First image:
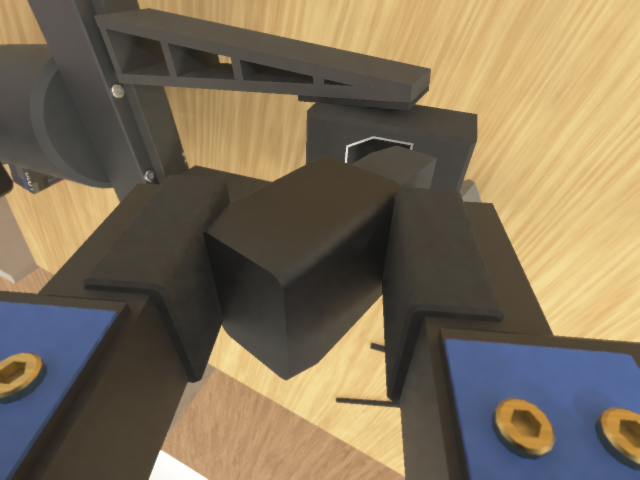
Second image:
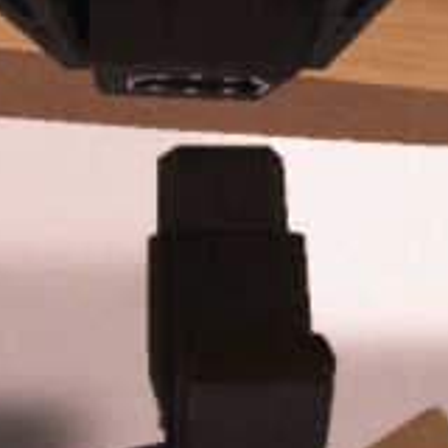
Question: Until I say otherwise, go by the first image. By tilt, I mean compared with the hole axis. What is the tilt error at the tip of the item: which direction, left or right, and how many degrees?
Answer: Right, 20.1°

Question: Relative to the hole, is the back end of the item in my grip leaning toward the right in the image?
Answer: No

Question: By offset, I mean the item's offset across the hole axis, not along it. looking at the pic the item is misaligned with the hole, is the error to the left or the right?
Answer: to the right

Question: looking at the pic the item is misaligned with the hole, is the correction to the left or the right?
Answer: to the left

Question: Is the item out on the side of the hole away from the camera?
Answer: No

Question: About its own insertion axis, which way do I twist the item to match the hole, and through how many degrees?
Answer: Clockwise, through 2.4 degrees.

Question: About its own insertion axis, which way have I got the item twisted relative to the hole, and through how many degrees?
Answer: Counterclockwise, through 2.4 degrees.

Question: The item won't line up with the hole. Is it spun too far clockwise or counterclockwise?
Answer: It's spun 2.4° too far counterclockwise.
